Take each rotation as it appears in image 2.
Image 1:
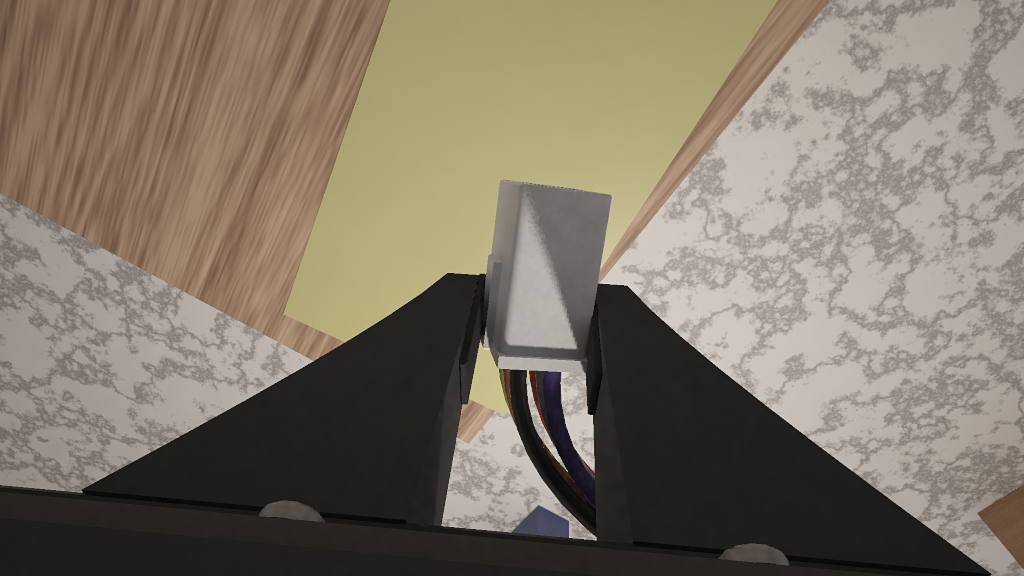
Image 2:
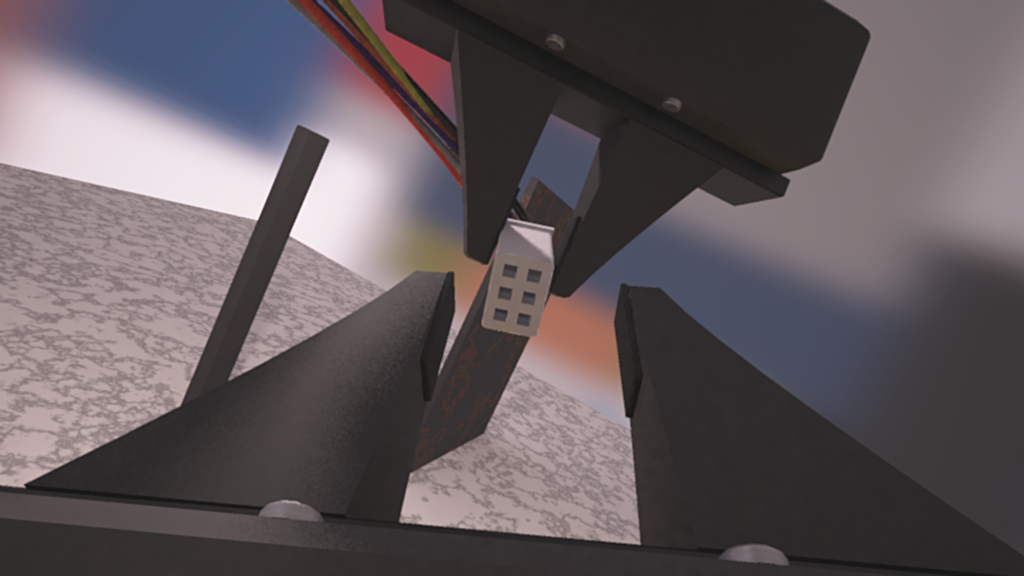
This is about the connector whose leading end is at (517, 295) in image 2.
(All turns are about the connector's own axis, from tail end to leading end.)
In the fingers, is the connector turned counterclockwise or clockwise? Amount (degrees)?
14 degrees counterclockwise
